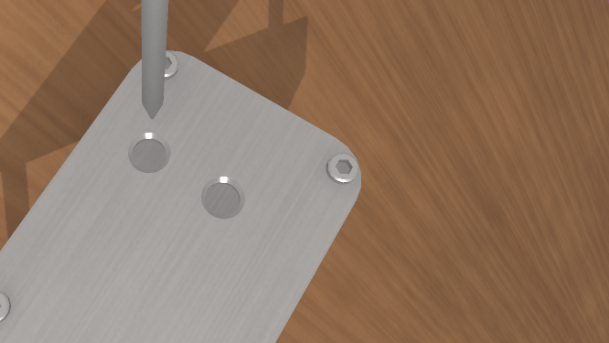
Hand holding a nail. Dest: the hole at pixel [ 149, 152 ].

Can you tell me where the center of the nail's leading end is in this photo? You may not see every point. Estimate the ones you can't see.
[152, 118]
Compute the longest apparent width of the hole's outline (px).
34 px
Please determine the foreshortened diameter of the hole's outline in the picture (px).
32 px
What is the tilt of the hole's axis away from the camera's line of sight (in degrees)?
20 deg
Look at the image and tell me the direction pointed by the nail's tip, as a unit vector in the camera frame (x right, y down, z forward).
[0.00, 0.42, 0.91]
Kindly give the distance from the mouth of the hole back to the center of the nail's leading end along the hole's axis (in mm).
3 mm
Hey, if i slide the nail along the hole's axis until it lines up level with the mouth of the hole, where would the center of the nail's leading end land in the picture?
[152, 123]
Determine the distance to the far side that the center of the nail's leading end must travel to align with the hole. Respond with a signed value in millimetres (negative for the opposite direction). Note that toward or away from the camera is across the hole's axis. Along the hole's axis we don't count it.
-6
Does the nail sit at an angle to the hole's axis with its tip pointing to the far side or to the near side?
Near side
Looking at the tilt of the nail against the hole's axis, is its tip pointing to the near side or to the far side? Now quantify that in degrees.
Near side, 8 deg
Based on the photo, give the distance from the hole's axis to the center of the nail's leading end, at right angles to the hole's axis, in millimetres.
6 mm
